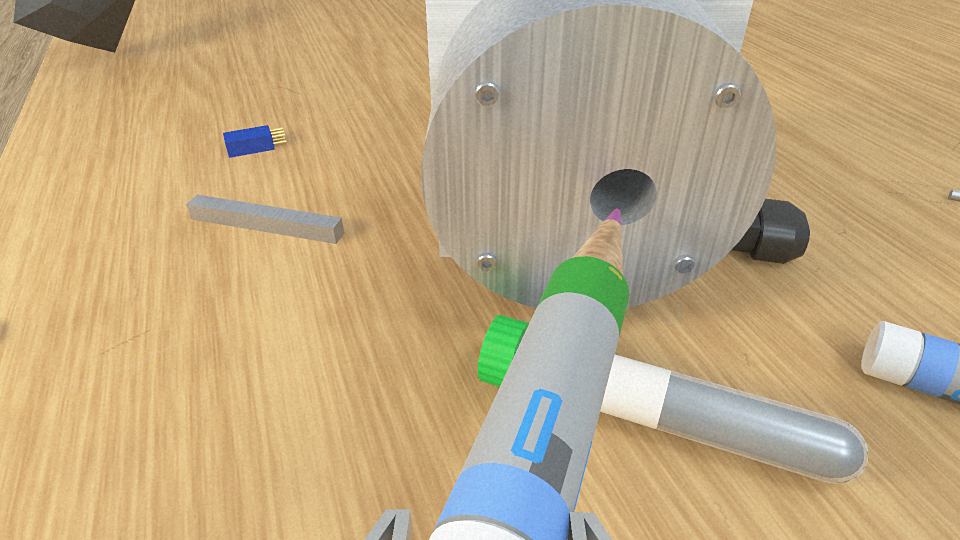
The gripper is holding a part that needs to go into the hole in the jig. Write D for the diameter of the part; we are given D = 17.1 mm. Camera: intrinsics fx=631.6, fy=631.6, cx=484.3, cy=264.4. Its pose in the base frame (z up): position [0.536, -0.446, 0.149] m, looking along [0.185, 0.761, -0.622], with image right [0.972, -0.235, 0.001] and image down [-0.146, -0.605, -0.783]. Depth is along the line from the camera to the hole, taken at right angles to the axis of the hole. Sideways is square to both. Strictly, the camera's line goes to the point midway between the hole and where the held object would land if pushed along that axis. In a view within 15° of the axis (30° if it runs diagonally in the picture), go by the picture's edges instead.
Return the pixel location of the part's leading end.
(617, 211)

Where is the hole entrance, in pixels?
(623, 198)

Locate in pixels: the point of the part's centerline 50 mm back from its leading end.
(578, 320)

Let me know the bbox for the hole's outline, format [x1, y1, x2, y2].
[589, 169, 656, 224]

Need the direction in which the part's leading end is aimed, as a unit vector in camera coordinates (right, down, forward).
[0.32, -0.50, 0.80]

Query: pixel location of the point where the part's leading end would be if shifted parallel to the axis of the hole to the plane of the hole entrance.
(613, 198)

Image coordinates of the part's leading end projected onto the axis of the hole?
(626, 210)

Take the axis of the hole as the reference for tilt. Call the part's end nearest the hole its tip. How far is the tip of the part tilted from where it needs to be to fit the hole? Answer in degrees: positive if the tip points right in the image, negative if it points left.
+15°

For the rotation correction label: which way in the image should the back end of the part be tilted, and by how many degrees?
Right, 15°

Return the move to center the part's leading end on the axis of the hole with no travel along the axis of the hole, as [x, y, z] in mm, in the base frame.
[2.5, -0.6, 0.2]

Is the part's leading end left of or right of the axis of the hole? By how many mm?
Left, 2 mm

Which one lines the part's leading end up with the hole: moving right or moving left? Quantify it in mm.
Right, 2 mm

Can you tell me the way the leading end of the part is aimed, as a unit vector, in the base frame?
[0.54, 0.84, -0.11]

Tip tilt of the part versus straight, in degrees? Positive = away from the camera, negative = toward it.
+12°

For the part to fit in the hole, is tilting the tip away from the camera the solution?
No

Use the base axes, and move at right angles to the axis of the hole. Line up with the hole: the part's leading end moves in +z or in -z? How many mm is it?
0 mm
